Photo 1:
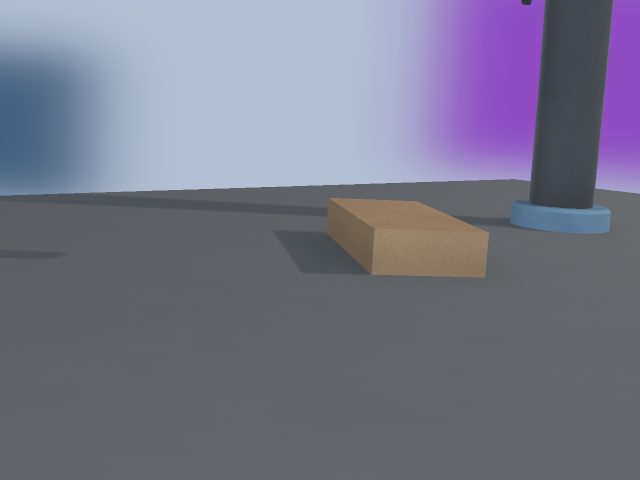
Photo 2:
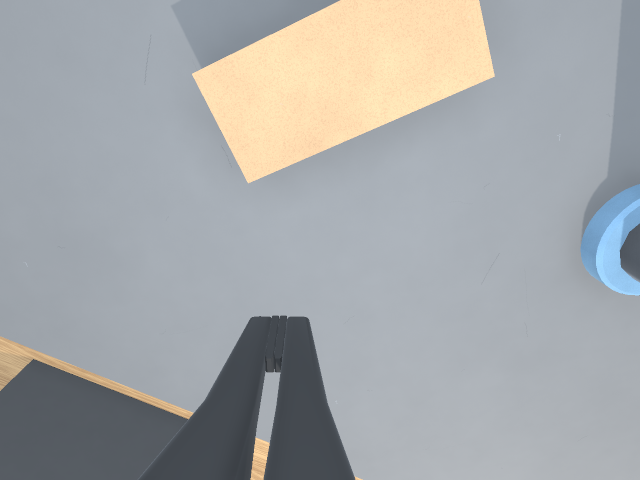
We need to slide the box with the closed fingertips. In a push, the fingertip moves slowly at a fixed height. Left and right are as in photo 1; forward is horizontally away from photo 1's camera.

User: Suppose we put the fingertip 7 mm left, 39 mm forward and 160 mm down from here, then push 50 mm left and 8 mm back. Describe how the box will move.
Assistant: It slides, and turns clockwise by about 20° (seen from above).
